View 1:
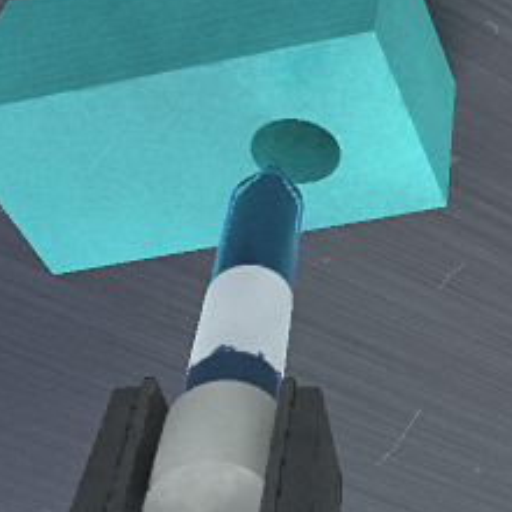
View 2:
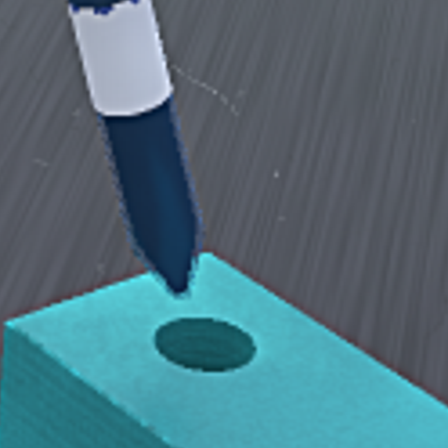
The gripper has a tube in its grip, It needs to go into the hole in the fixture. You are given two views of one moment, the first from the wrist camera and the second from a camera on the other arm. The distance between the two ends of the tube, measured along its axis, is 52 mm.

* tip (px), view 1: (272,172)
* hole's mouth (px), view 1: (295,151)
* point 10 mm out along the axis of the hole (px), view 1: (282,210)
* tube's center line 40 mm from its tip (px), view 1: (230,403)
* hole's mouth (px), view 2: (204,344)
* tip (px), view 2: (181,295)
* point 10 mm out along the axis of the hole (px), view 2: (213,268)
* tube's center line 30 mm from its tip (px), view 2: (123,59)
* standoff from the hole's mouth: 7.8 mm
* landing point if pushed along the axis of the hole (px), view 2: (174,354)
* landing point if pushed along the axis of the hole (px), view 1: (283,127)
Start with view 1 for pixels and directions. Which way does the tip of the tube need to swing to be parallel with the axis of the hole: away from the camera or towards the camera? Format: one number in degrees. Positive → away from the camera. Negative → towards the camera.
-17
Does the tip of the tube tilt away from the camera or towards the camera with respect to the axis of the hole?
away
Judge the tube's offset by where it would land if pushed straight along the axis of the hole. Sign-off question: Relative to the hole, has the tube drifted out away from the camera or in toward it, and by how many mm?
In toward the camera, 3.9 mm
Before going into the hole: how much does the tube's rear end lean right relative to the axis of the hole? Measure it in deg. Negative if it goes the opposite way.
+2
